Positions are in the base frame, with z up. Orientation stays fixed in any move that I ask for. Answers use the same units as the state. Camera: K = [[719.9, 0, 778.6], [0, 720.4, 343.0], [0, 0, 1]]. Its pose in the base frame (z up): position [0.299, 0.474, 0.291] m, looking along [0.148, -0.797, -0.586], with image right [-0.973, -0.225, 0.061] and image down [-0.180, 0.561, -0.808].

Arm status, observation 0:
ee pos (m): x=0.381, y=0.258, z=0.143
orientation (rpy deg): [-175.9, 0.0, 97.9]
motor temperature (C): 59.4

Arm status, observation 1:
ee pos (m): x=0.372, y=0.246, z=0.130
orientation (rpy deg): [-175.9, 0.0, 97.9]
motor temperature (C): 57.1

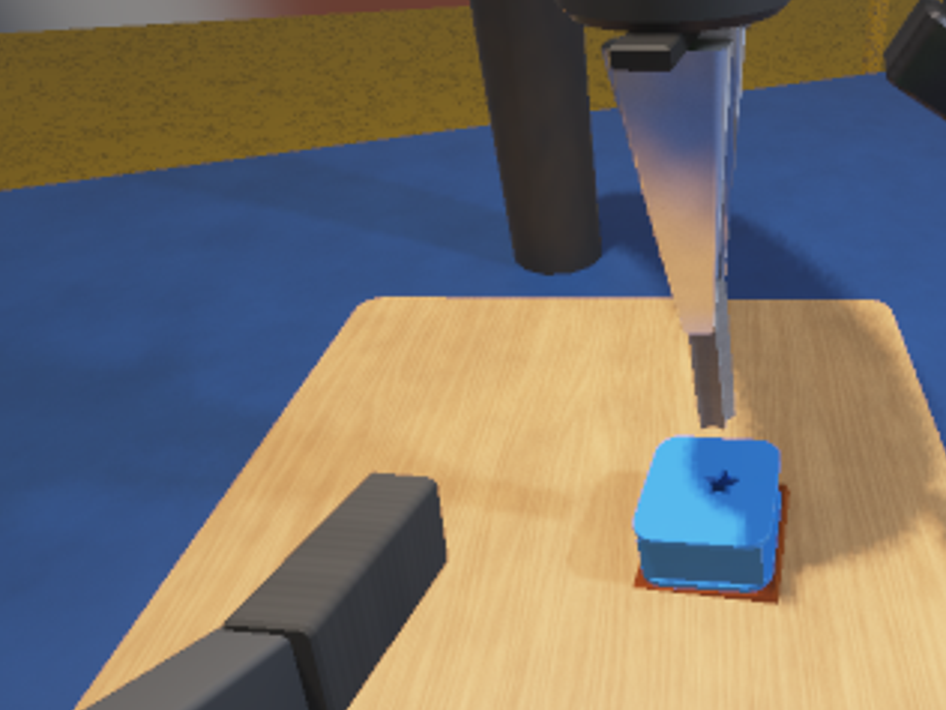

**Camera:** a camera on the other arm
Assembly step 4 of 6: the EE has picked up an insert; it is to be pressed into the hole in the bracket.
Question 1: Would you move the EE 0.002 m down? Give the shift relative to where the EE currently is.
x=0.000, y=0.000, z=-0.002

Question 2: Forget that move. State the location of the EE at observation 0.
x=0.381, y=0.258, z=0.143
